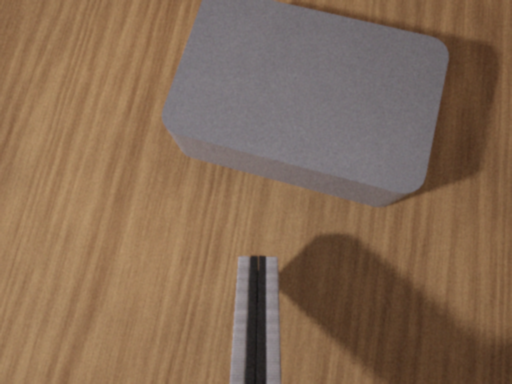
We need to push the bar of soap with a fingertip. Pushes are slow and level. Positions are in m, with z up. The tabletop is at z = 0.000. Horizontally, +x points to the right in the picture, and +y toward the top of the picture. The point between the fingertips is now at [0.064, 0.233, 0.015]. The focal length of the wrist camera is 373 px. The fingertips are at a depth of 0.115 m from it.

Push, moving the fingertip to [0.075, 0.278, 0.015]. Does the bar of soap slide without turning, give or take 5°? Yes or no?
Yes

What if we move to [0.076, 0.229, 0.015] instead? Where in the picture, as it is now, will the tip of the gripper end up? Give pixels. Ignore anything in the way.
[299, 285]
